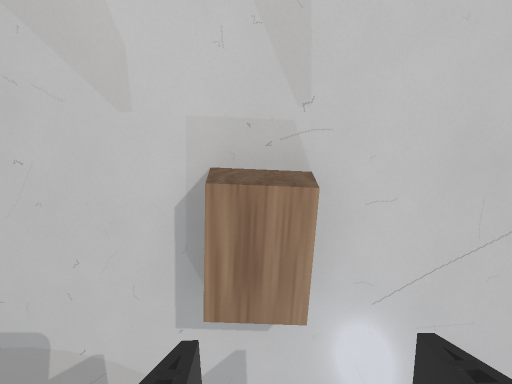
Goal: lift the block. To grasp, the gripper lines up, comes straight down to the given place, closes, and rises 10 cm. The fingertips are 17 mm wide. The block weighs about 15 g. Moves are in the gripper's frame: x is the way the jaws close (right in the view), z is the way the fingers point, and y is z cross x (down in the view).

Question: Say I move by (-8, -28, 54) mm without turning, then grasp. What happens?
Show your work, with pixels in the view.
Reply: Open fingertips: (187, 179) and (334, 174)
Their height above the table: 5 mm
Way in: clear.
The fingers overlap it by 13 mm from their tips.
Width at the pads: 32 mm
Once gripped, the pads press on it head-on.
Weight: about 15 g
Center of mass: (258, 245), 20 mm horizontally from the middle of where it's gripped
The pads can hold that.
Answer: It's held firmly, and lifts cleanly.
